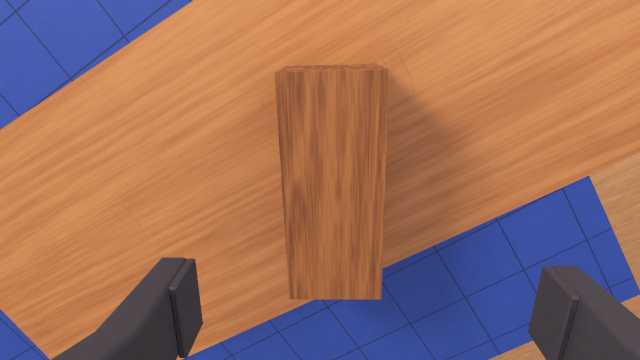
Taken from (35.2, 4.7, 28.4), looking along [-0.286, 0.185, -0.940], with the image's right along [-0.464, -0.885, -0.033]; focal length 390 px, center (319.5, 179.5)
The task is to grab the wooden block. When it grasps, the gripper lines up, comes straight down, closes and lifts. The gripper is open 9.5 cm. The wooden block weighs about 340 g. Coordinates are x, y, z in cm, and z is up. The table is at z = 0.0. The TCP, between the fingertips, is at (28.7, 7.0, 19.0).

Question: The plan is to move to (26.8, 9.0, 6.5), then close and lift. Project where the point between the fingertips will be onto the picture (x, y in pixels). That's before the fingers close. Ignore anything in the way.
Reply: (333, 203)

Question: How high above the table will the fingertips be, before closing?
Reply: 6.5 cm

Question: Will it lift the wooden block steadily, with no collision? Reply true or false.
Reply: false

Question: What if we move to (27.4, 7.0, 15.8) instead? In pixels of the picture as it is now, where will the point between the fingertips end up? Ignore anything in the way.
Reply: (372, 266)

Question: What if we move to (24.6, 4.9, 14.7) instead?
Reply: (446, 285)

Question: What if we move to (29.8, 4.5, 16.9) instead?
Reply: (419, 197)

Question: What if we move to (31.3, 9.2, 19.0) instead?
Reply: (252, 251)

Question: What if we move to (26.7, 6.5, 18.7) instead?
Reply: (407, 331)

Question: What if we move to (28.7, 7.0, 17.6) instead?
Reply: (361, 268)

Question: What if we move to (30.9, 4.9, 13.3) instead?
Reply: (378, 145)

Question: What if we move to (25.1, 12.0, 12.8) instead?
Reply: (294, 309)
